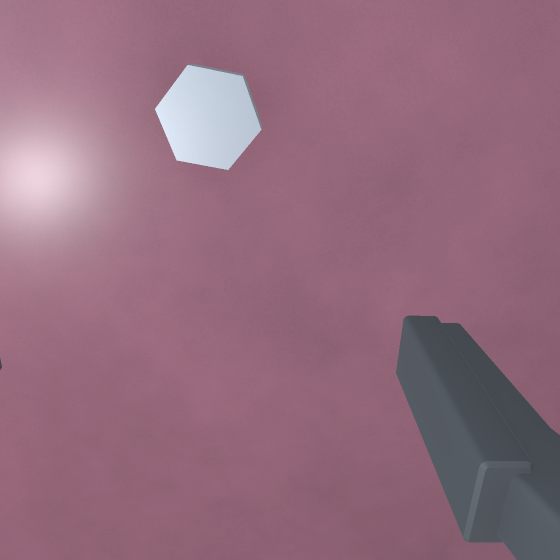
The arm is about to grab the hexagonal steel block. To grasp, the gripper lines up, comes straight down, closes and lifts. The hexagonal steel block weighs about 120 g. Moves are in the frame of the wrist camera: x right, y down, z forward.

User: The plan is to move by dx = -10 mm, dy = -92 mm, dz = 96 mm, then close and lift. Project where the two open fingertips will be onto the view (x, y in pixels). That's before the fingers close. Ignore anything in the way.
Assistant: (115, 45) and (309, 52)

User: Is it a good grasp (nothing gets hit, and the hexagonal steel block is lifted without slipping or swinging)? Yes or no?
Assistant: No
